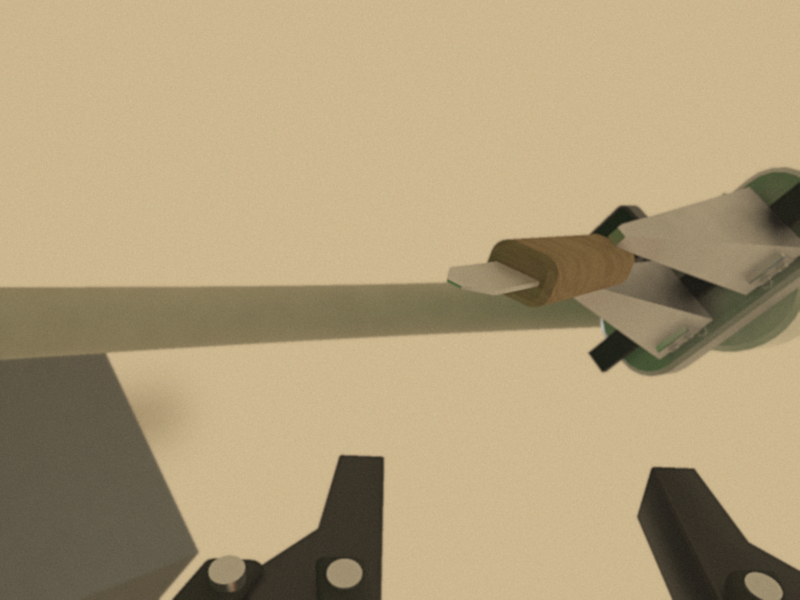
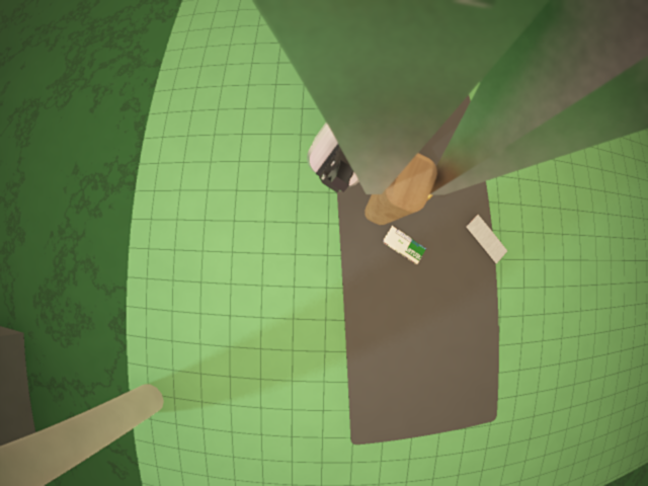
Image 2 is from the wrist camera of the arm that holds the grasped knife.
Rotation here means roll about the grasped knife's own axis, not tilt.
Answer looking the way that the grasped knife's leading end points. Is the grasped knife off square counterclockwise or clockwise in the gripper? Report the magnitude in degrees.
clockwise, 26°
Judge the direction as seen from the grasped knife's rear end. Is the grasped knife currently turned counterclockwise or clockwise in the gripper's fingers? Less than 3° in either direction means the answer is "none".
clockwise
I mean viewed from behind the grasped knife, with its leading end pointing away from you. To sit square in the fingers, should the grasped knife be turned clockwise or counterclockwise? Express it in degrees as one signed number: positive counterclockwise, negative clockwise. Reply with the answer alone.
26
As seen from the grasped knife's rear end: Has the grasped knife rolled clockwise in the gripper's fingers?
yes
